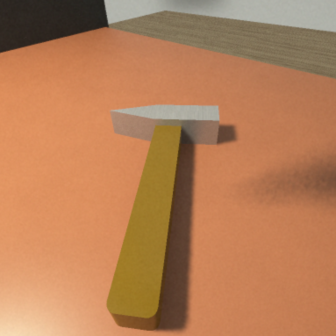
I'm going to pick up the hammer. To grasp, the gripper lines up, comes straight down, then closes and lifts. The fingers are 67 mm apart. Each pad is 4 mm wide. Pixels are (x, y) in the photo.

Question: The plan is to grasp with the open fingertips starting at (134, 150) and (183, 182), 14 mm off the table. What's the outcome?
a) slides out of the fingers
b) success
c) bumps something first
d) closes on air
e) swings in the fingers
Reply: e
